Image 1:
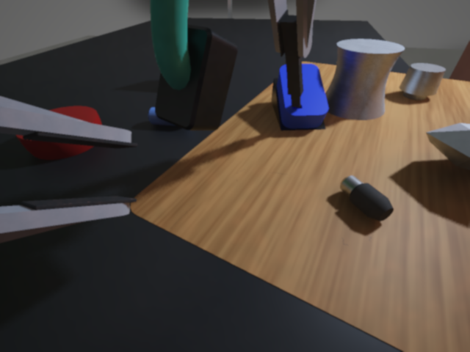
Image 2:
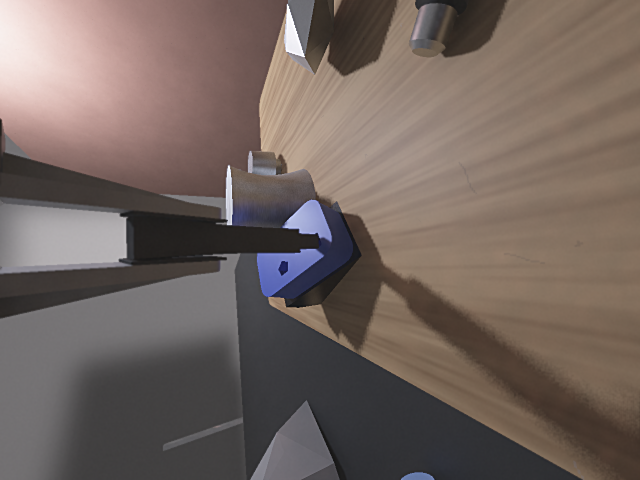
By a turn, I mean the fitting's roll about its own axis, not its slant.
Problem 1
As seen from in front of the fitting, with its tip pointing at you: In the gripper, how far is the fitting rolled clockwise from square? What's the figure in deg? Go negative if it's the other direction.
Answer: 7

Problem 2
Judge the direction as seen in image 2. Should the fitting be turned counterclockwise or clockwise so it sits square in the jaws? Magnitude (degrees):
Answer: 7° clockwise
